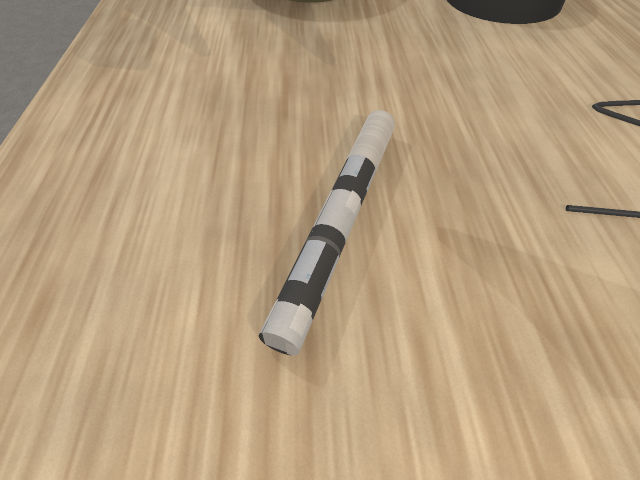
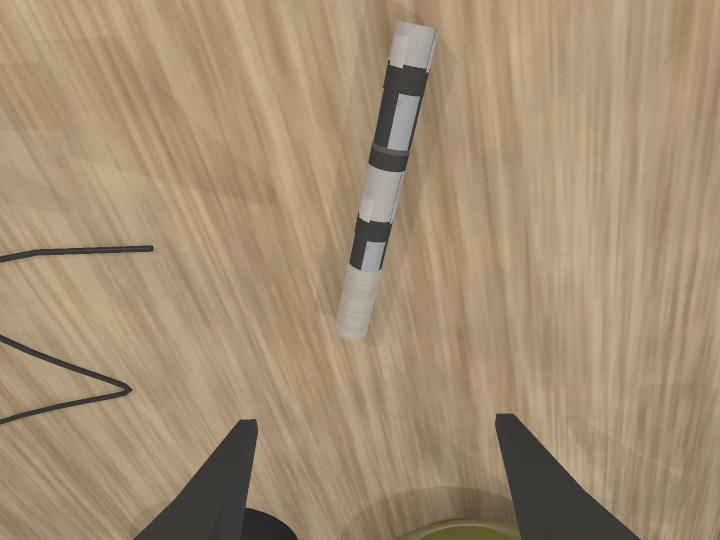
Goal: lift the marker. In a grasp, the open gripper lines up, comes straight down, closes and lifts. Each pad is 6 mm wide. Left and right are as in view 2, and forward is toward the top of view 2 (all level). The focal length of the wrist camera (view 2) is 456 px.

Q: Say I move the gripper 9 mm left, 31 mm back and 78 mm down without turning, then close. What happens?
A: The fingers miss it, and close on air.

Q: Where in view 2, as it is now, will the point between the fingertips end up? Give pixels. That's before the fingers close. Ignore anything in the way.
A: [354, 346]

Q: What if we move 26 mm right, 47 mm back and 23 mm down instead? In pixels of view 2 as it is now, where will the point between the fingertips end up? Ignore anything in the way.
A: [432, 457]

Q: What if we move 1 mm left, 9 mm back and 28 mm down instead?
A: [371, 381]

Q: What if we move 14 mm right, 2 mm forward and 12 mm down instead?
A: [414, 390]

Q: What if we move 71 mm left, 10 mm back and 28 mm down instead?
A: [196, 383]

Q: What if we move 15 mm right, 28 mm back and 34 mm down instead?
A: [406, 405]

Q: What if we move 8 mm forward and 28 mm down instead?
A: [374, 349]

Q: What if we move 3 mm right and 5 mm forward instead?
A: [385, 410]
